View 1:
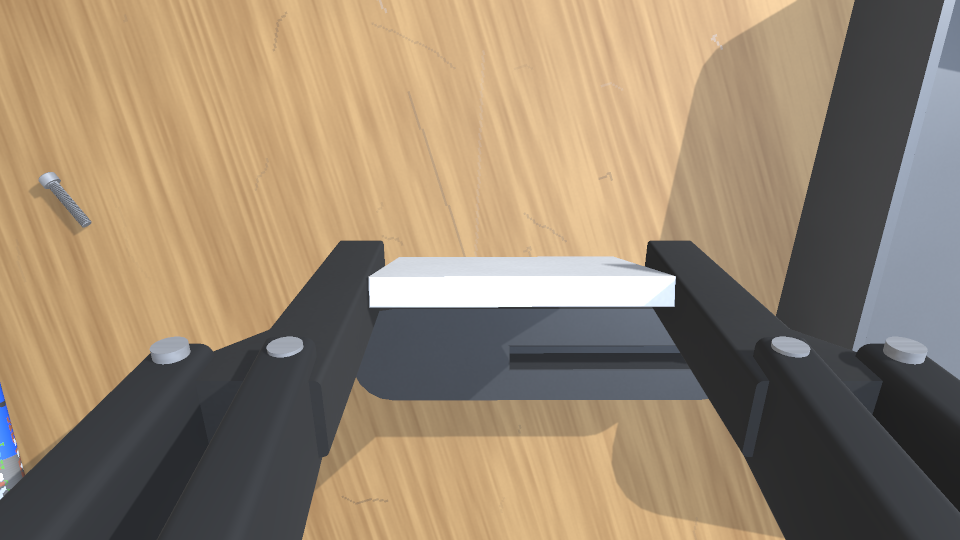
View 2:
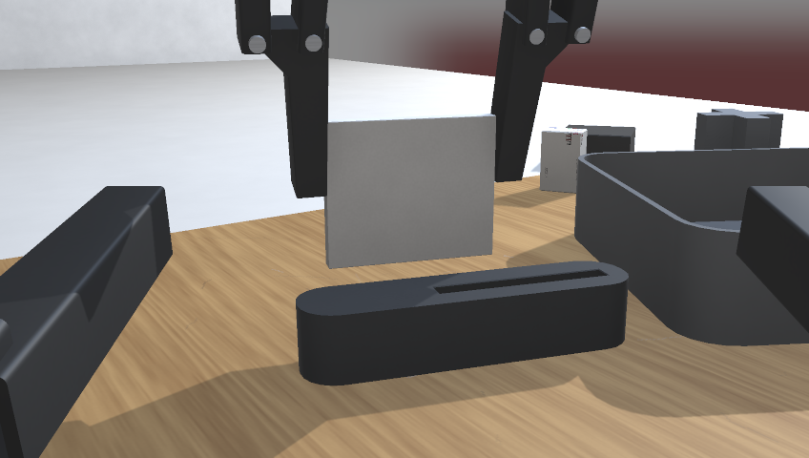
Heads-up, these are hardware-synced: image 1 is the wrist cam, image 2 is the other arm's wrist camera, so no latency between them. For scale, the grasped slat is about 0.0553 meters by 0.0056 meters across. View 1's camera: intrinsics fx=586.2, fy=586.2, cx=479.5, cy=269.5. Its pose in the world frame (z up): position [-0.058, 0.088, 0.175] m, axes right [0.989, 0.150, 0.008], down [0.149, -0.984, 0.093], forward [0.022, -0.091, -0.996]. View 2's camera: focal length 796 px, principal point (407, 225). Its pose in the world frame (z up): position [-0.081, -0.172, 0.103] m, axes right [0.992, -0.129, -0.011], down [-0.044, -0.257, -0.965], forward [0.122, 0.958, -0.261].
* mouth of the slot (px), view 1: (614, 358)
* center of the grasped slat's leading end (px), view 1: (506, 267)
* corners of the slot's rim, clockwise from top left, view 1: (509, 346), (719, 346), (718, 369), (509, 369)
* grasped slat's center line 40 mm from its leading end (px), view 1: (519, 287)
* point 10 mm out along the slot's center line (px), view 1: (623, 367)
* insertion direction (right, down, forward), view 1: [-0.01, -0.09, 1.00]
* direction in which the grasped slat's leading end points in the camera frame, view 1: [-0.02, -0.10, 0.99]
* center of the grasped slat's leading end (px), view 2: (410, 259)
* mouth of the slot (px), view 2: (522, 280)
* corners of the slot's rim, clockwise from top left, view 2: (433, 286), (598, 269), (608, 275), (440, 293)
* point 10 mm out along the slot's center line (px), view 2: (523, 249)
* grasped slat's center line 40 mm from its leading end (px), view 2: (410, 138)
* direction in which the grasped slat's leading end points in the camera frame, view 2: [0.00, 0.96, 0.26]
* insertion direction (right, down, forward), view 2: [0.01, 0.97, 0.26]
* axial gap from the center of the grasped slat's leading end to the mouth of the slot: 2.4 mm
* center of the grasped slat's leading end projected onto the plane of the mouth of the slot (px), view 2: (410, 266)
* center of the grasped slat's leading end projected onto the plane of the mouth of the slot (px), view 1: (506, 266)
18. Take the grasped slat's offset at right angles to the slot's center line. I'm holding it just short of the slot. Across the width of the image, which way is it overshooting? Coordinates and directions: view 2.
To the left.
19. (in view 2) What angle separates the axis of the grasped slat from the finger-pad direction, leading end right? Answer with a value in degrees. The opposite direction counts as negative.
-1
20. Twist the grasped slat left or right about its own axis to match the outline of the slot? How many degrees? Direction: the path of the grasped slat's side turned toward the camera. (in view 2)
0°
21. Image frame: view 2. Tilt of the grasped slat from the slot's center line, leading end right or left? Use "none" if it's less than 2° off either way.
none
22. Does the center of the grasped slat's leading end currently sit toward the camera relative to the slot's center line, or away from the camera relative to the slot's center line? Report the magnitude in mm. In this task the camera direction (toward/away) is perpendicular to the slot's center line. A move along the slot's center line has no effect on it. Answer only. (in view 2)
away, 13.0 mm
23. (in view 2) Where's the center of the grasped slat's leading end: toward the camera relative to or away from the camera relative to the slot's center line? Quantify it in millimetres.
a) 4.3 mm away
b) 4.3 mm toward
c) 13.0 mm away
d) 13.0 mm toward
c
